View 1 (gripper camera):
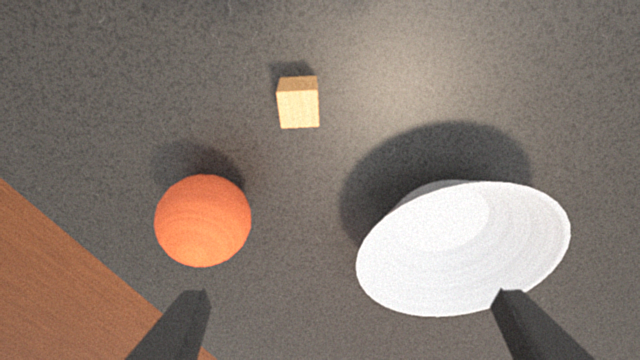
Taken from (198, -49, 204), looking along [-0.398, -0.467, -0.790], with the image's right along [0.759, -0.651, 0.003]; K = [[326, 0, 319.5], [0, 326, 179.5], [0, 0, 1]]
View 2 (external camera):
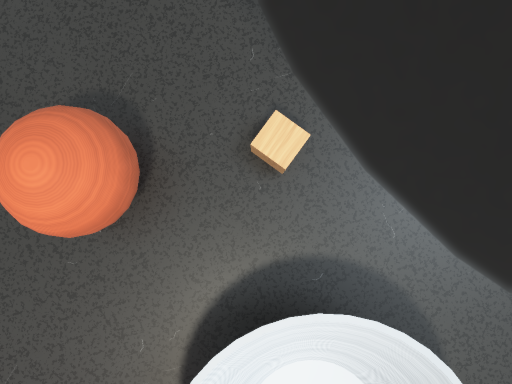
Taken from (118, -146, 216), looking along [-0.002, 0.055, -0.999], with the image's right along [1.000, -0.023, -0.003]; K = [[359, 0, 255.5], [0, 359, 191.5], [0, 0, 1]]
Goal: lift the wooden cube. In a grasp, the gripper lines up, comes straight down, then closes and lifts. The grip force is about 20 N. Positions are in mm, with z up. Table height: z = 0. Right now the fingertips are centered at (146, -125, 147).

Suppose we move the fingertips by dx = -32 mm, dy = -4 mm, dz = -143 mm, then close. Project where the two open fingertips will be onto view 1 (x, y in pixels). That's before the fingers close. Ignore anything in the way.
(239, 133) and (366, 133)

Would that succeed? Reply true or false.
false
